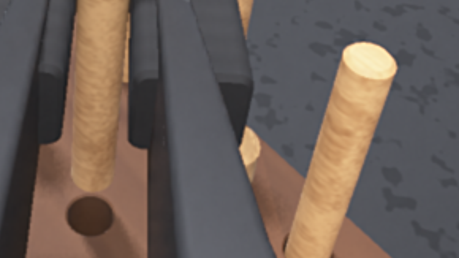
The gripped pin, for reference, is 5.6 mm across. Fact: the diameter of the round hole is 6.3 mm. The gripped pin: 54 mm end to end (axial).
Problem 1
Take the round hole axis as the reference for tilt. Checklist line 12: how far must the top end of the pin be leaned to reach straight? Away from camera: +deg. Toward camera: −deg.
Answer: 3.2°
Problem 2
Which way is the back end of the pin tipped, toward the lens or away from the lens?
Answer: Toward the lens
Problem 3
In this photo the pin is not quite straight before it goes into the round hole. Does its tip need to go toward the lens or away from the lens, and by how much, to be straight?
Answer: Toward the lens, 3.2°
